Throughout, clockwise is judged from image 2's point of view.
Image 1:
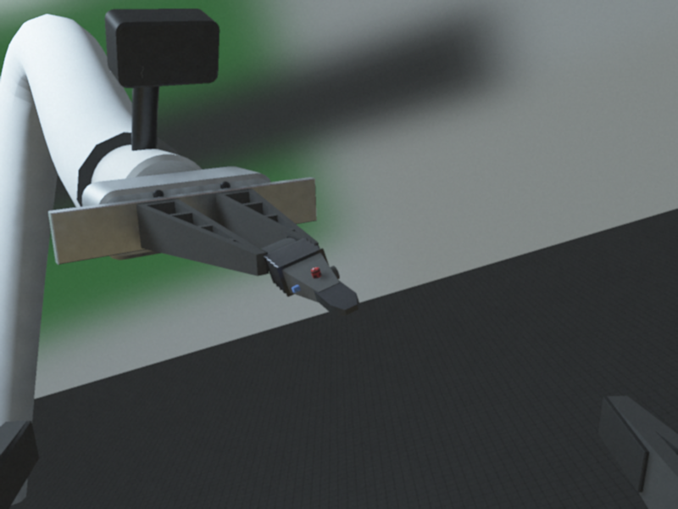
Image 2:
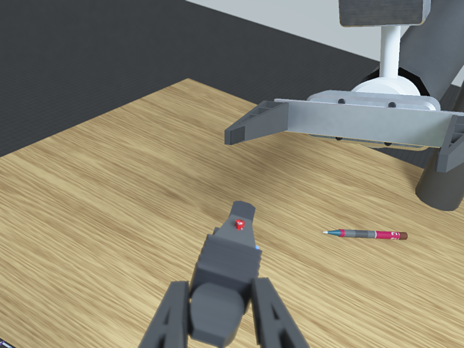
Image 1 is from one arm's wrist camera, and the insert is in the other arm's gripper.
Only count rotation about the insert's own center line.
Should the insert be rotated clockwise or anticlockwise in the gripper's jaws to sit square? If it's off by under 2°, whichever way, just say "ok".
anticlockwise

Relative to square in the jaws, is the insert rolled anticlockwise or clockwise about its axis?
clockwise
